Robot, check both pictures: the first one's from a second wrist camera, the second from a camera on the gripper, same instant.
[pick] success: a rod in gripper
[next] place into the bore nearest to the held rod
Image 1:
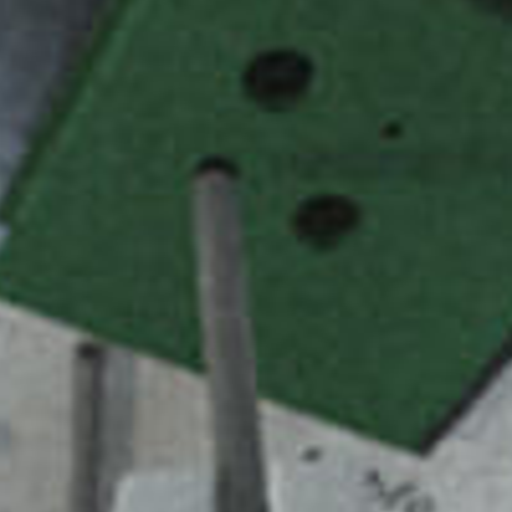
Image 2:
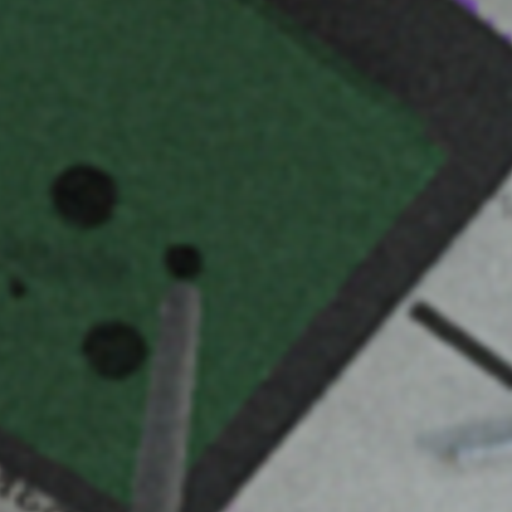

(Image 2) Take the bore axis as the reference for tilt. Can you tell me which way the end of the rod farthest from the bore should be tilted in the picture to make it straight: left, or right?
Right

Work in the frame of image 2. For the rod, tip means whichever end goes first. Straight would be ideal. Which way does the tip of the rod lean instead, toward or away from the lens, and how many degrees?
Toward the lens, 5°

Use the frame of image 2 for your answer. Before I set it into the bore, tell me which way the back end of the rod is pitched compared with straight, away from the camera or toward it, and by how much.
Away from the camera by 5°

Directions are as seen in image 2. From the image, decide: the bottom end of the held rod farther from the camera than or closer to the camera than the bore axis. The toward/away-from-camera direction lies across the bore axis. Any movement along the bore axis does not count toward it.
farther

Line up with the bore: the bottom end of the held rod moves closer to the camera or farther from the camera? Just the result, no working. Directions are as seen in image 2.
closer
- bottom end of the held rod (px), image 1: [214, 188]
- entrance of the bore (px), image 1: [217, 176]
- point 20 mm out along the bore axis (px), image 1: [217, 277]
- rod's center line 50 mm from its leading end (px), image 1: [238, 458]
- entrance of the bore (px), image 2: [181, 263]
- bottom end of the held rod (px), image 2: [182, 299]
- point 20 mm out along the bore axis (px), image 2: [182, 323]
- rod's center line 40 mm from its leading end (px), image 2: [159, 474]
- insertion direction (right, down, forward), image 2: [-0.01, -0.38, 0.93]
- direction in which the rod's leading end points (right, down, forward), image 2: [0.05, -0.46, 0.88]
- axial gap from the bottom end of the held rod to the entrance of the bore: 0.62 cm
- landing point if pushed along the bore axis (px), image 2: [182, 282]
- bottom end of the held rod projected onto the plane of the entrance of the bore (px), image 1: [214, 158]

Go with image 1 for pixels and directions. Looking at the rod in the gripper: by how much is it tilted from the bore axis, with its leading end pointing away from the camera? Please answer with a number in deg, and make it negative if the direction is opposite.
+6

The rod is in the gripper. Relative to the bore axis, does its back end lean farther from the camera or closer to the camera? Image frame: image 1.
closer
